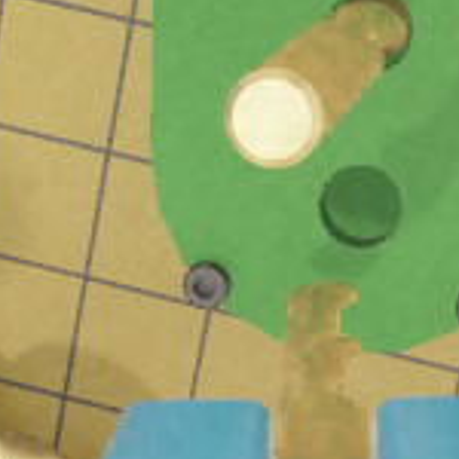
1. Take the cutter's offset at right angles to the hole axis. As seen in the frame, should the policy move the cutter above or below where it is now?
Above
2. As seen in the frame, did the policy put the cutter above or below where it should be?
Below
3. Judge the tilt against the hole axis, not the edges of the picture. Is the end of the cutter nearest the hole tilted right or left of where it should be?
left
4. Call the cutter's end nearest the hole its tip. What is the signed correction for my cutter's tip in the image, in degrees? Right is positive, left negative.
9°
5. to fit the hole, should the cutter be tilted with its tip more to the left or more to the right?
right
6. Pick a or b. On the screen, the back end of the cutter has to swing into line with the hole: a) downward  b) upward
b
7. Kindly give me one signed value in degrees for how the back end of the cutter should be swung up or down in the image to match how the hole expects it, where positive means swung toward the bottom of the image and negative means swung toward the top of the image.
-2°
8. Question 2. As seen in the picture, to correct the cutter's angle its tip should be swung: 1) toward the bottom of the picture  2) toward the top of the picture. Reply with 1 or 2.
1
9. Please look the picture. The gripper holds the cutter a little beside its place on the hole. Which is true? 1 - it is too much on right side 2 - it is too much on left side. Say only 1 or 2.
2
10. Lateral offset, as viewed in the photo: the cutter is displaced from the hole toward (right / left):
Left
